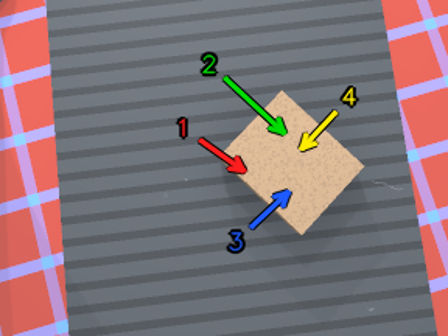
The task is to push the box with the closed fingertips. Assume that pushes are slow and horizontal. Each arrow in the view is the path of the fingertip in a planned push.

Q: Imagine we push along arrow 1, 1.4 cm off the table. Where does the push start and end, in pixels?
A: From (201, 140) to (243, 170)

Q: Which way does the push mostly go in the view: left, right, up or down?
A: right

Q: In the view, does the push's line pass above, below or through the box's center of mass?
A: Below it

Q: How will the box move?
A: It slides, and turns counterclockwise by about 15° (seen from above).
